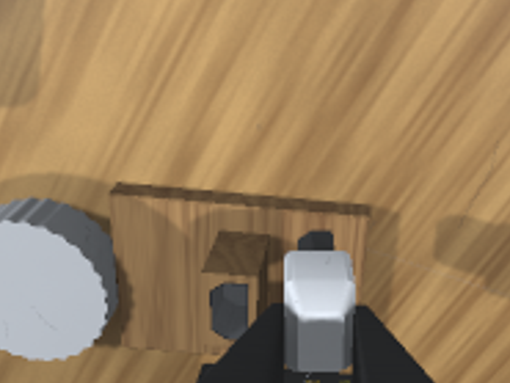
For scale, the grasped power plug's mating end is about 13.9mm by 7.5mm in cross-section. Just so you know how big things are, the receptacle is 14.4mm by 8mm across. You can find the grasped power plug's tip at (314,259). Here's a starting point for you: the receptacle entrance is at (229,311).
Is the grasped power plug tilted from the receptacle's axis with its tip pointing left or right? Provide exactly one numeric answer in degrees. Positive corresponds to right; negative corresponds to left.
-5
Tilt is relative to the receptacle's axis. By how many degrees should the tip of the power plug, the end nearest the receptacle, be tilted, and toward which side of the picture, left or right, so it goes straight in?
5° to the right
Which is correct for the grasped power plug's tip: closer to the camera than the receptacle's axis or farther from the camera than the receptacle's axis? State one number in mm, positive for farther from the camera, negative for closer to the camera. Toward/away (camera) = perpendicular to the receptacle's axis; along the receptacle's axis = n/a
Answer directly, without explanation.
-19.5
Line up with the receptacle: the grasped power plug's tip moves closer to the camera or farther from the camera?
Farther
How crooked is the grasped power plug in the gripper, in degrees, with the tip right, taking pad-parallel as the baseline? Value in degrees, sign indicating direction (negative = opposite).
-2
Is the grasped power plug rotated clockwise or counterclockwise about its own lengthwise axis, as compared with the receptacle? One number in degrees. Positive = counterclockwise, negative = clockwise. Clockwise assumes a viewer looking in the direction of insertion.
3
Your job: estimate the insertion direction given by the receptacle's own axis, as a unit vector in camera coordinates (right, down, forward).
[0.02, -0.53, 0.85]
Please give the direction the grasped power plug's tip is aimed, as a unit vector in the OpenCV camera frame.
[-0.07, -0.53, 0.84]
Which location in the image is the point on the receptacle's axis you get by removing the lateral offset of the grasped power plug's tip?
(227,316)
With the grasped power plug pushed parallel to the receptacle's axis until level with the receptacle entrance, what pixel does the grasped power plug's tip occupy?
(315,255)
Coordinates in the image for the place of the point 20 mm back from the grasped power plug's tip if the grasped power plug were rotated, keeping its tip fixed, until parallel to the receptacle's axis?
(308,303)
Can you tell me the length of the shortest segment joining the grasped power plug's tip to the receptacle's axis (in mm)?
25.0
